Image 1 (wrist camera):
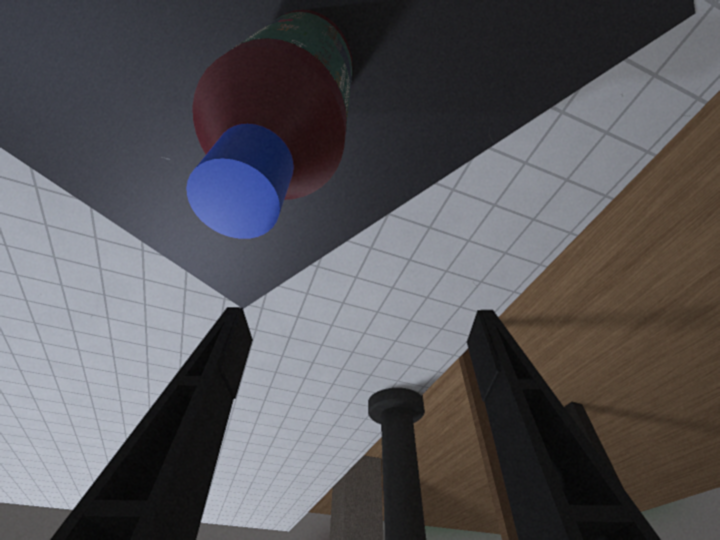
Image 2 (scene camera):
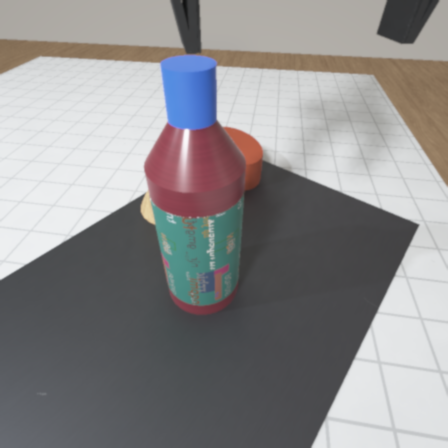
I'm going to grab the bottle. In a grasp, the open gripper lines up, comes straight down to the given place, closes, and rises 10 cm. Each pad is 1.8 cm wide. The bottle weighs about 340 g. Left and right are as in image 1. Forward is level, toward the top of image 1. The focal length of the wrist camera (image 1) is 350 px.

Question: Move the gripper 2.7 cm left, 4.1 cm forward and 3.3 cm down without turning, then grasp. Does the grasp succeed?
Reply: Yes.

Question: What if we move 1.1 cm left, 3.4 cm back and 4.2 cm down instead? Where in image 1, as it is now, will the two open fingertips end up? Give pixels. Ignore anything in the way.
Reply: (260, 302) and (415, 303)

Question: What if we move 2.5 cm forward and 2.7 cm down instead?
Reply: (252, 220) and (468, 222)

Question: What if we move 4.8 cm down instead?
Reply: (274, 242) and (447, 243)

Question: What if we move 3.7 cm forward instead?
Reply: (220, 238) and (499, 241)
